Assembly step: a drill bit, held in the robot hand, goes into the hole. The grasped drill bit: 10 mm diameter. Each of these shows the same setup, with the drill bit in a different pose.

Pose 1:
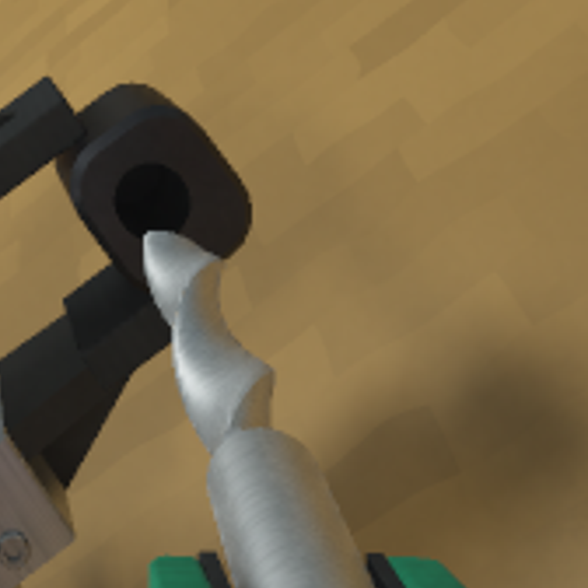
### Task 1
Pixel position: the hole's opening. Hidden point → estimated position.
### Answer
[152, 201]

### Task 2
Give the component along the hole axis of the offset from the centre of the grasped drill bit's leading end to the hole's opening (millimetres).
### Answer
16.1

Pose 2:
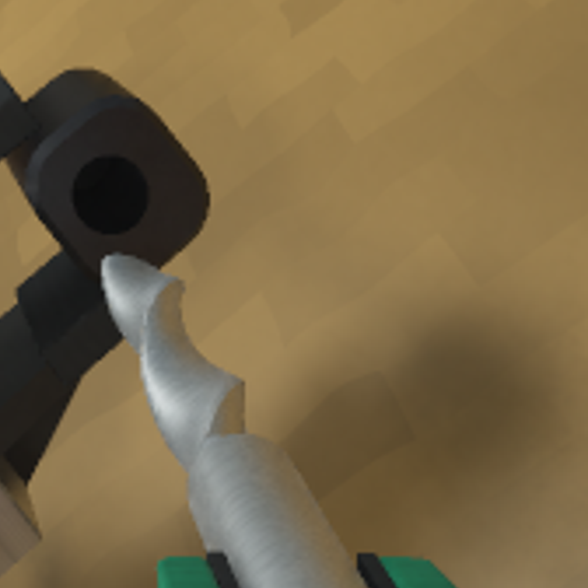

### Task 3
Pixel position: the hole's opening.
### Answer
[110, 194]

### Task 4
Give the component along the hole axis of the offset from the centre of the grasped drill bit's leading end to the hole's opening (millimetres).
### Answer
10.8
